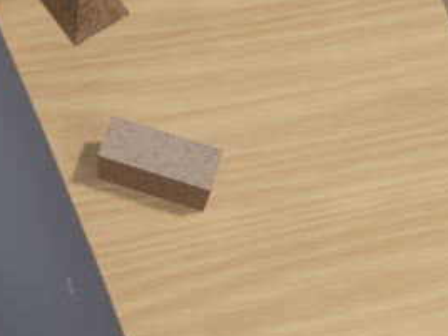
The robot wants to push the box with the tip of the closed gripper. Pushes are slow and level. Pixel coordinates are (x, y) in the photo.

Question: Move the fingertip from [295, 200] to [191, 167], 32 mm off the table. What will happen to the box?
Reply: It slides along with almost no turn.
